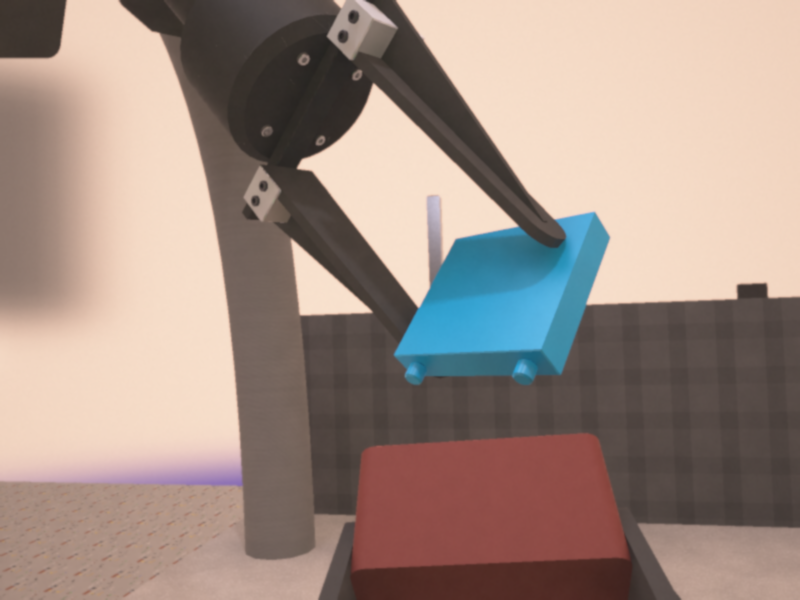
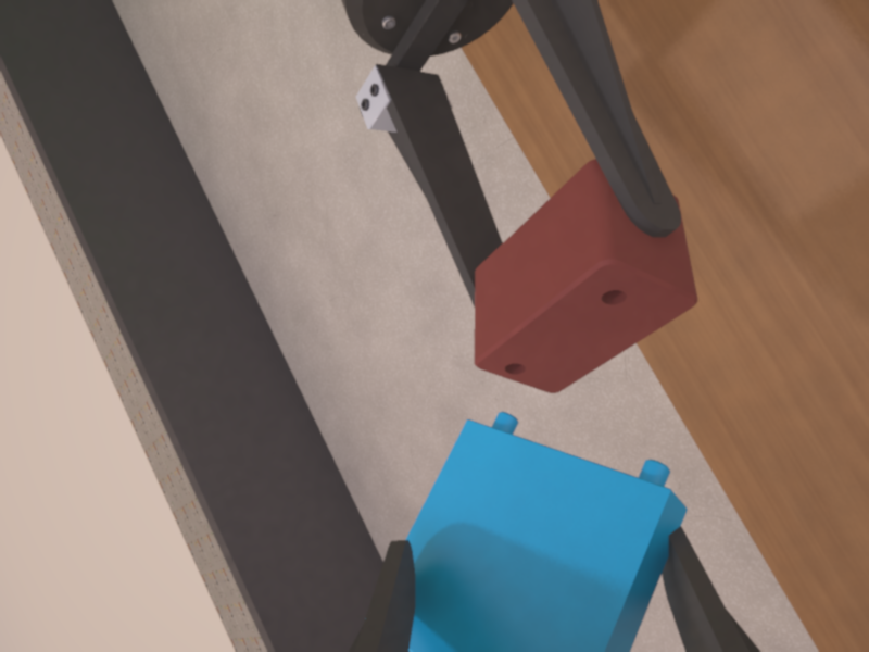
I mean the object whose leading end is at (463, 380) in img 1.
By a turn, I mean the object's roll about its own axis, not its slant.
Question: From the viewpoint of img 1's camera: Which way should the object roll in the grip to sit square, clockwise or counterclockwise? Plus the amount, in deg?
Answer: counterclockwise, 27.9°
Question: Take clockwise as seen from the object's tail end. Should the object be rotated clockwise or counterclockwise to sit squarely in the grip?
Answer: clockwise
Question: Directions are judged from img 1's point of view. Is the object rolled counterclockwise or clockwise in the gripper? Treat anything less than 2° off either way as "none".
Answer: clockwise
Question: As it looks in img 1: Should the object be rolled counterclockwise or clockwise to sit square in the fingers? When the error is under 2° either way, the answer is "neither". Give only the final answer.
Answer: counterclockwise
